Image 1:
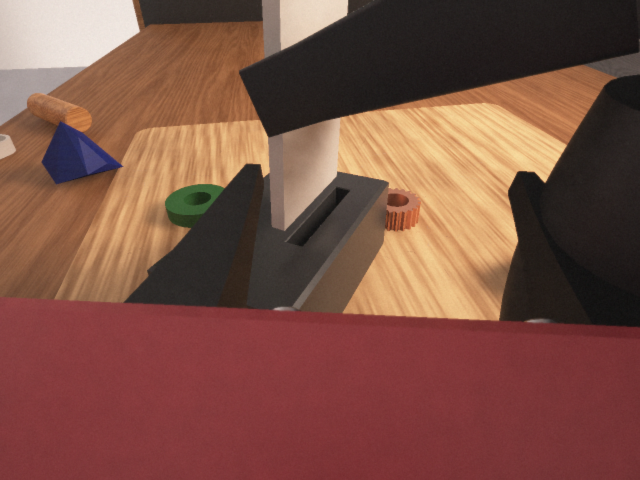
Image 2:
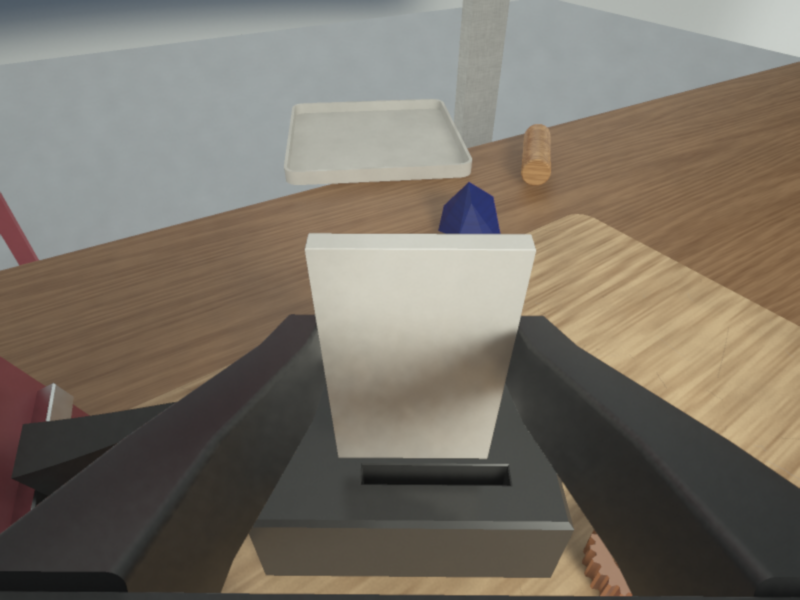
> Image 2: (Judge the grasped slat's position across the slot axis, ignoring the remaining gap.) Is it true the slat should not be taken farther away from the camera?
Yes

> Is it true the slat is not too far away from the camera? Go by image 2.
No

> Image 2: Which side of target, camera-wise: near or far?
Far.

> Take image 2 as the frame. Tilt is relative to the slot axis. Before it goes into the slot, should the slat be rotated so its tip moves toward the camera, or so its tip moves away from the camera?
It should be rotated so its tip moves toward the camera.

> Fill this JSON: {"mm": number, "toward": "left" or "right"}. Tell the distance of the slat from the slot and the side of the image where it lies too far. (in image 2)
{"mm": 8.0, "toward": "left"}

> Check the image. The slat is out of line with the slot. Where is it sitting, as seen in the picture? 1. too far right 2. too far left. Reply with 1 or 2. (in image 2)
2

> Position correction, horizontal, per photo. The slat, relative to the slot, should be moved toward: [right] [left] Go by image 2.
Right
